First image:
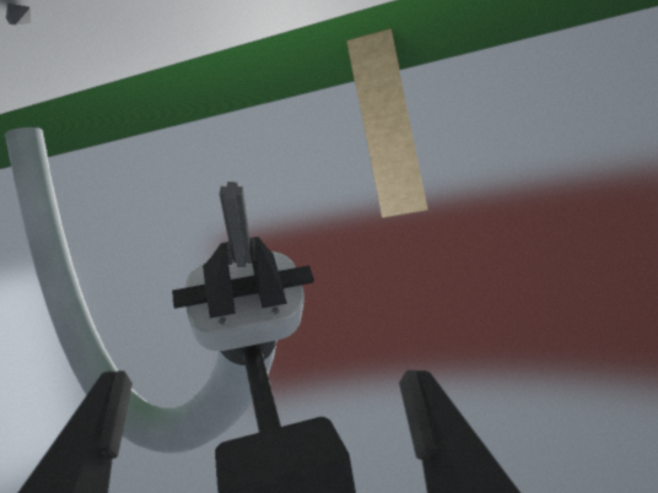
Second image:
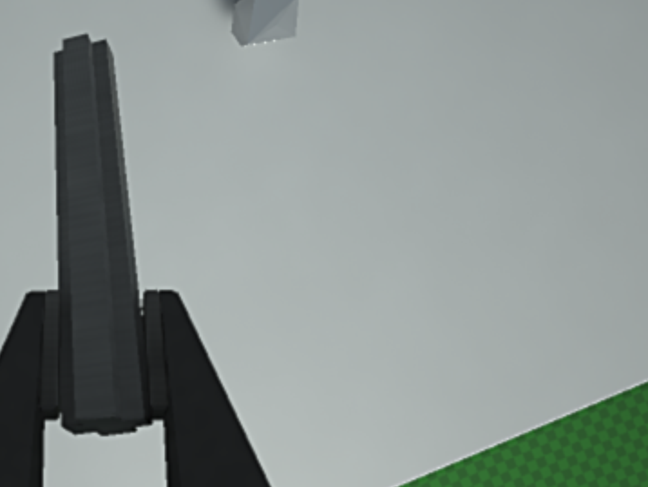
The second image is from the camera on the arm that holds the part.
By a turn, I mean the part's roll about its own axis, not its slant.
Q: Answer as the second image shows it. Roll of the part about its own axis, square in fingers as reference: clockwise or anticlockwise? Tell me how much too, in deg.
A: 16° anticlockwise
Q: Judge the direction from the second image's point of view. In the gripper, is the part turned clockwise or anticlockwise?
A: anticlockwise
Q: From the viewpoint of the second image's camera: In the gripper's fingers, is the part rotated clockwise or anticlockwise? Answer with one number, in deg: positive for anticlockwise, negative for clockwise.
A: +16
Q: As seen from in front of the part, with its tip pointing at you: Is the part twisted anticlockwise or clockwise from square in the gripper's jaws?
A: clockwise
